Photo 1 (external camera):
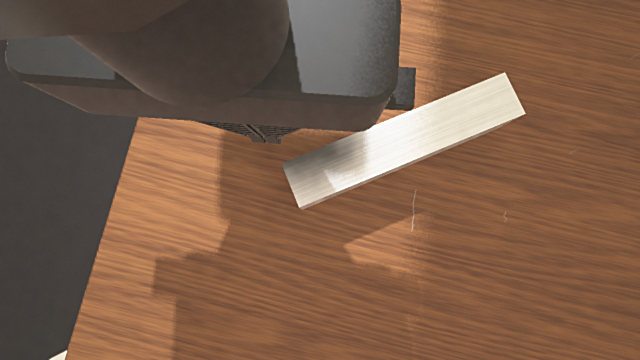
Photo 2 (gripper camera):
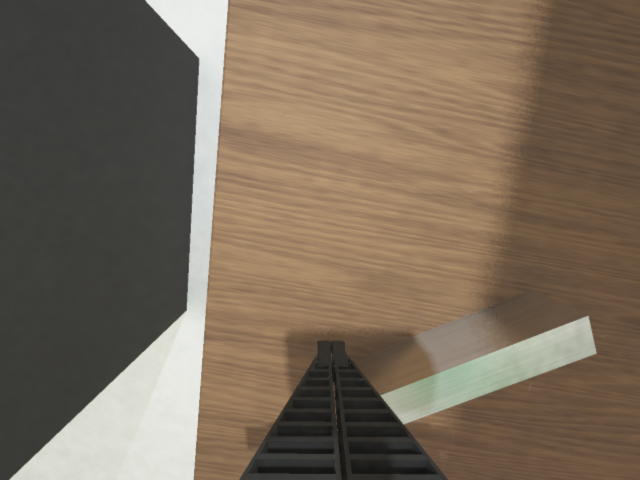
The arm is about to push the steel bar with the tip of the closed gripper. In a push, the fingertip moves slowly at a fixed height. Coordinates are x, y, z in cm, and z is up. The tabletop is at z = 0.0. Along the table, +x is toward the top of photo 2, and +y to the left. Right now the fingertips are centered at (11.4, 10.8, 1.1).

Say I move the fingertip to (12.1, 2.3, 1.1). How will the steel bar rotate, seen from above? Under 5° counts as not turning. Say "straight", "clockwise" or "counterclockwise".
straight
